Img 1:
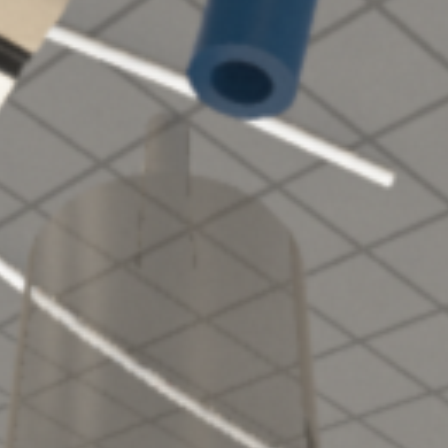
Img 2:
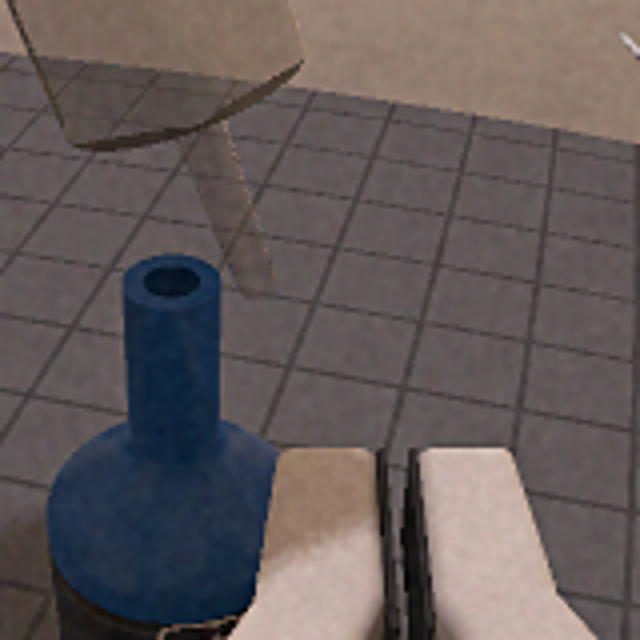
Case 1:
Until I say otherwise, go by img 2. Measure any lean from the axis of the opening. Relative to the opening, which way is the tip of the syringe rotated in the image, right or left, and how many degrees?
Right, 20 degrees
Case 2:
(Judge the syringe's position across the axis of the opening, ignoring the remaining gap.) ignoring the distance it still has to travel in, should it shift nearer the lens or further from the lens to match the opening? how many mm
further from the lens, 3.2 mm
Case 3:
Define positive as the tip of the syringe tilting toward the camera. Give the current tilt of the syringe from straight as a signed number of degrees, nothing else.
4
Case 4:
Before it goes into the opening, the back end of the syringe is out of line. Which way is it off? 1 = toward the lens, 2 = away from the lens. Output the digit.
2
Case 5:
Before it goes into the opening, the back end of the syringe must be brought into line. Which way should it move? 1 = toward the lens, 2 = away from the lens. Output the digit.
1
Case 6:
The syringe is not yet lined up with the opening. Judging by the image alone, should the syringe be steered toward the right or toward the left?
Toward the left
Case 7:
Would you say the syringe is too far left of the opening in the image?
No
